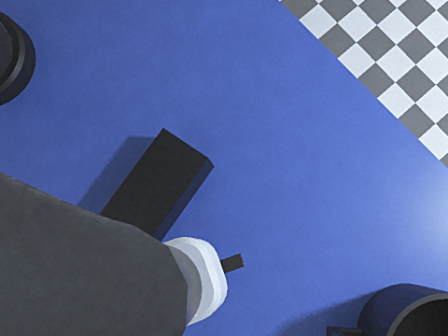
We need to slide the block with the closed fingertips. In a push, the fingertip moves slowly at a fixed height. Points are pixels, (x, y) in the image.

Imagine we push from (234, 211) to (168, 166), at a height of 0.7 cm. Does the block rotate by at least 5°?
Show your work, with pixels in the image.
In the image, it goes mostly left.
The center of mass is at (158, 191).
The push's line passes above the center of mass.
Pushing left, above the center of mass, turns it counterclockwise.
Answer: Yes.
